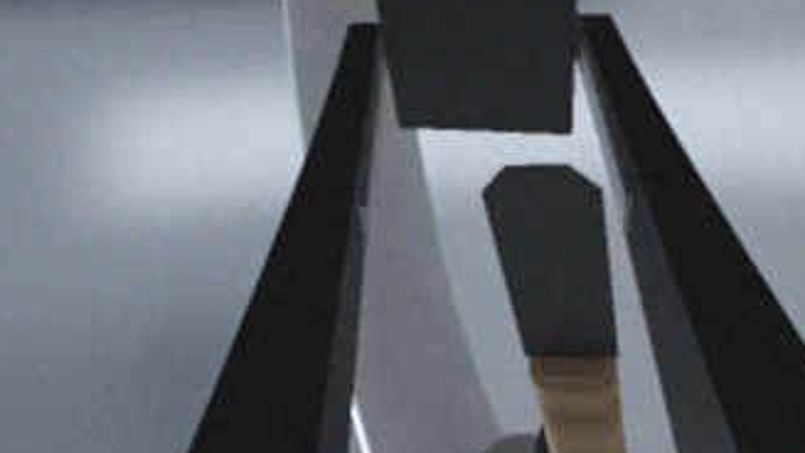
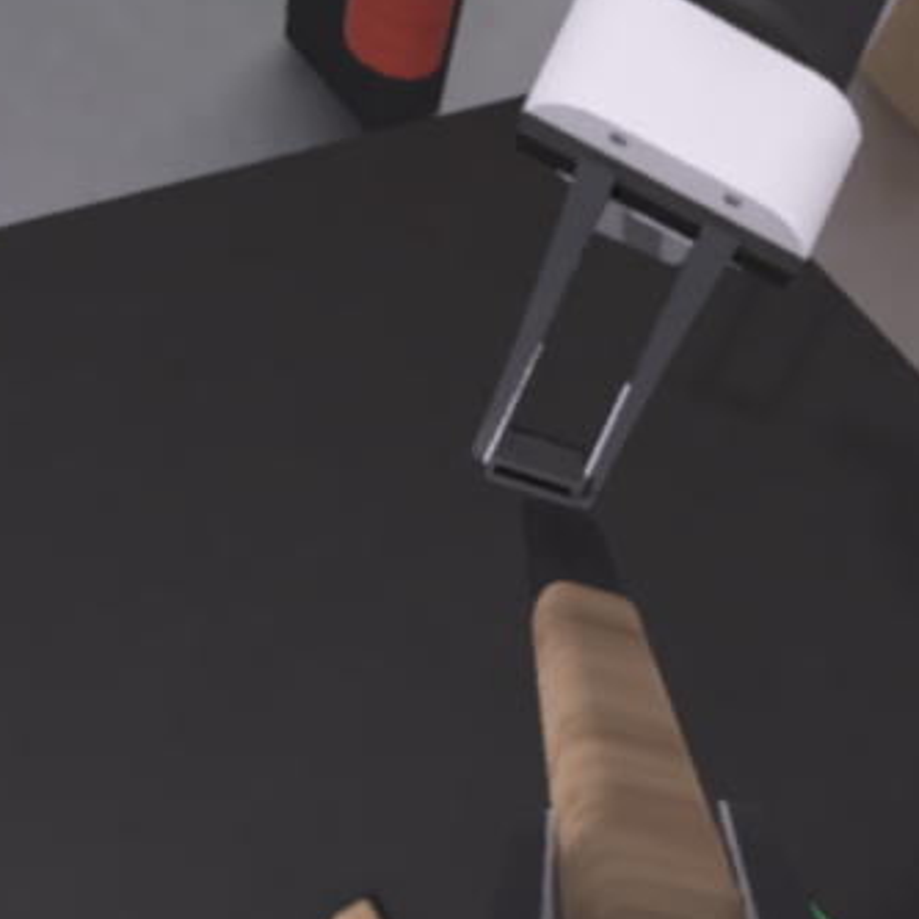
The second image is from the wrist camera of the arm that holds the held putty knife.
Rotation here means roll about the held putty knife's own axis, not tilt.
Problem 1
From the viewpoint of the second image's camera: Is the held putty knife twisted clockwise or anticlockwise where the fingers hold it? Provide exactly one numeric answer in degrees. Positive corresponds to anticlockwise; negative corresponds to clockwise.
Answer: -21.1
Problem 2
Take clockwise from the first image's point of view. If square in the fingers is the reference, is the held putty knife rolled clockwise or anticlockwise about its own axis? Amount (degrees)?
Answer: anticlockwise, 21.1°
